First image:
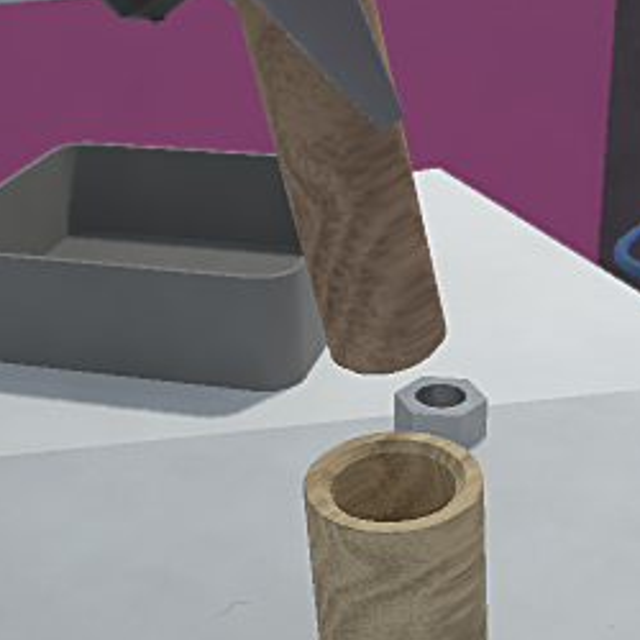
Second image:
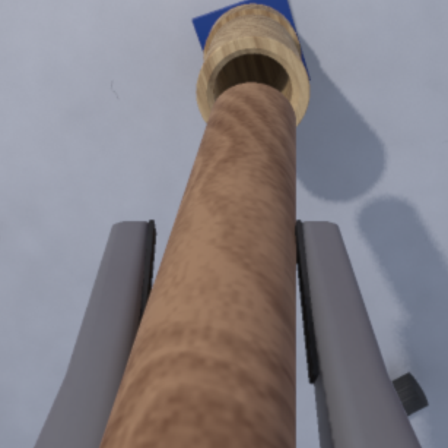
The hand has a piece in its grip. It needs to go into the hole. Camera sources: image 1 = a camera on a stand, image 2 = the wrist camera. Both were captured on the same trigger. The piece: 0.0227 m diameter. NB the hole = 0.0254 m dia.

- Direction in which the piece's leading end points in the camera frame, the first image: [0.24, 0.86, 0.46]
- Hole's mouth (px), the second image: [252, 94]
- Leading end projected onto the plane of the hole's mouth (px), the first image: [398, 476]
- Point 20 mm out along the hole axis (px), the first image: [387, 393]
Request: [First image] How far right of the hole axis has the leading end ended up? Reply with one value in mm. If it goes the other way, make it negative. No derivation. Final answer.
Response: 1.2
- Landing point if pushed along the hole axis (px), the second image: [252, 90]
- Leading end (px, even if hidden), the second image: [253, 119]
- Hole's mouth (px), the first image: [392, 478]
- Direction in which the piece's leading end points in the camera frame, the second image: [0.13, -0.48, 0.87]
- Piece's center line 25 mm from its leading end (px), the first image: [361, 232]
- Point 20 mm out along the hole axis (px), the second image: [253, 113]
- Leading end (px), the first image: [390, 349]
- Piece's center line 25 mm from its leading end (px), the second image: [245, 169]
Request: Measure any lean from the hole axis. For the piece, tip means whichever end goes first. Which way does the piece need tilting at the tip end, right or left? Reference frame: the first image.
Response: Left
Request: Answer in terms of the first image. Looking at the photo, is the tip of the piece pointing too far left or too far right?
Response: It's pointing too far right.
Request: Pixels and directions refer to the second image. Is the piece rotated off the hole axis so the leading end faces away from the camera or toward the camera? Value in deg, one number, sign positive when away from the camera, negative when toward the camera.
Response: -8
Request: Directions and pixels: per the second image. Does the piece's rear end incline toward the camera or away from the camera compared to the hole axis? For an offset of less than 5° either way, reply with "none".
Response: Away
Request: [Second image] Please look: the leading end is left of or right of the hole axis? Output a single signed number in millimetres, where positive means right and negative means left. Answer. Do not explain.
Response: 0.0
